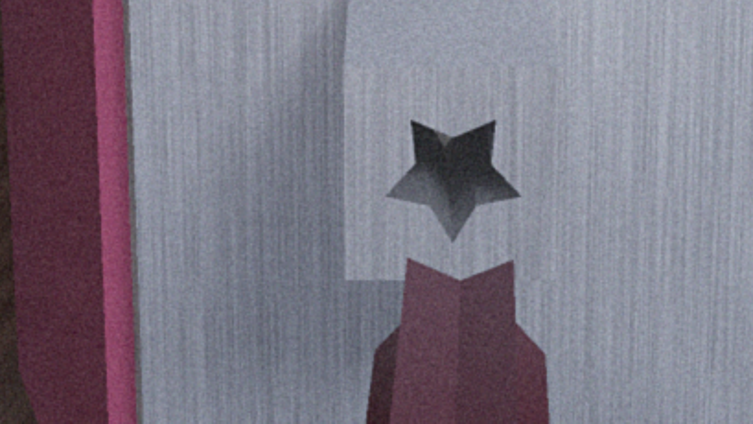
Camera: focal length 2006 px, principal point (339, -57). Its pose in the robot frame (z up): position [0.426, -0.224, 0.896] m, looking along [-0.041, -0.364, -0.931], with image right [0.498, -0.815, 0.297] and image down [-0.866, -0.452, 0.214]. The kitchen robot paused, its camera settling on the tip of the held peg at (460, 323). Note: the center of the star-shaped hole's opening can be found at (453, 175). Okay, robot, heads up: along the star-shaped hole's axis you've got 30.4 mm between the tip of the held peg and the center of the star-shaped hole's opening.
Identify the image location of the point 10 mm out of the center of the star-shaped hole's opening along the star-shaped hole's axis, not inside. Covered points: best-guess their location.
(458, 229)
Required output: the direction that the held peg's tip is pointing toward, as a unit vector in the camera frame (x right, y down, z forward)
[0.07, -0.23, 0.97]
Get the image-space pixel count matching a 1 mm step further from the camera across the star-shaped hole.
14.1
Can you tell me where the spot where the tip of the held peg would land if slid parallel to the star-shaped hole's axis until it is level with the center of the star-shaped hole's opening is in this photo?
(444, 137)
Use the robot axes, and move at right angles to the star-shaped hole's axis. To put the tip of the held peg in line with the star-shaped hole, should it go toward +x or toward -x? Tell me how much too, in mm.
2 mm -x
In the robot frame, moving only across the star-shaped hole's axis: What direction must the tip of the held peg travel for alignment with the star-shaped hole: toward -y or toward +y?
-y
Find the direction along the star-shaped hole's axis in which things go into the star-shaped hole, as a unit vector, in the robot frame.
[0.17, -0.27, -0.95]
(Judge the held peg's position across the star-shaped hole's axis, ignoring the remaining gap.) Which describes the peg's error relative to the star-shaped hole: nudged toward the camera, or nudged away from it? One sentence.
It's nudged toward the camera.
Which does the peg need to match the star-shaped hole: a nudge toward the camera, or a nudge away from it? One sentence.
It needs a nudge away from the camera.
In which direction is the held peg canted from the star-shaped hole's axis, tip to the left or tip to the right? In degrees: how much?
2.9° right
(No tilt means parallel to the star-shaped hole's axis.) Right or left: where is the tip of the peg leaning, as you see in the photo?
right
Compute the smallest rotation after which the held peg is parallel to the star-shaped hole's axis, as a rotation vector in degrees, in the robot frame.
[2, 2, 0]
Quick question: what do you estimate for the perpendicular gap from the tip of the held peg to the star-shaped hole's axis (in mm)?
3
